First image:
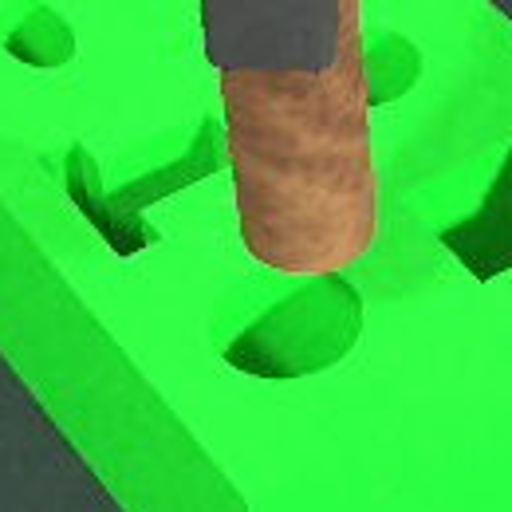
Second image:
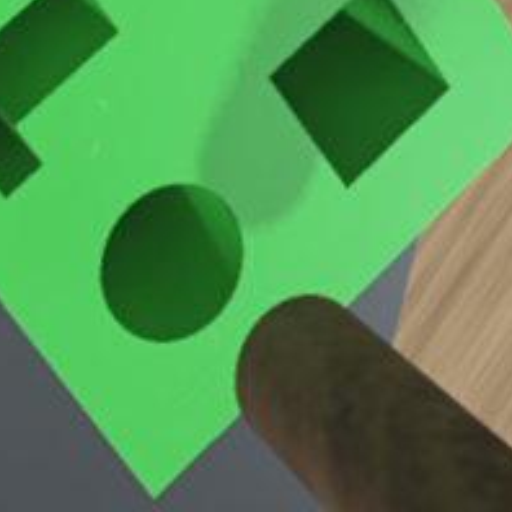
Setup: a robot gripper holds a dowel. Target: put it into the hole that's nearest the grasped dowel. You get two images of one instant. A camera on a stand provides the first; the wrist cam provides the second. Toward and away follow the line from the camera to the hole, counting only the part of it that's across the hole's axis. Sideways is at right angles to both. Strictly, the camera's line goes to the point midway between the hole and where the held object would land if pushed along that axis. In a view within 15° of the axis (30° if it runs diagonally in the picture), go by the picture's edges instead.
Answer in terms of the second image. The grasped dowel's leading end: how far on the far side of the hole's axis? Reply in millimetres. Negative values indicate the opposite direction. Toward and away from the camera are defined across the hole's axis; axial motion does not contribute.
3.9
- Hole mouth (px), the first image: [286, 320]
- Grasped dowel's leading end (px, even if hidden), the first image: [309, 231]
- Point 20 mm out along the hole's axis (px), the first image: [266, 176]
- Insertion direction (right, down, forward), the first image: [0.01, 0.68, 0.73]
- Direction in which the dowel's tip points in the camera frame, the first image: [0.01, 0.68, 0.73]
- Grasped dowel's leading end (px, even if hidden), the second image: [293, 361]
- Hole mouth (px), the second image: [172, 262]
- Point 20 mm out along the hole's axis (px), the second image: [290, 380]
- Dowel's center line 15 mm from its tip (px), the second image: [405, 469]
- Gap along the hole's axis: 14.6 mm
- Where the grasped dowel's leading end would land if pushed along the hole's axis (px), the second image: [207, 278]
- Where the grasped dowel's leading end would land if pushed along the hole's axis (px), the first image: [322, 335]

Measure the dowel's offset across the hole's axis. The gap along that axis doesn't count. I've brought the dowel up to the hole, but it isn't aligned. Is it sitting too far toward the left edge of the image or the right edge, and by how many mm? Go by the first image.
The right edge, 3.2 mm

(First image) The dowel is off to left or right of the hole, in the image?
Right
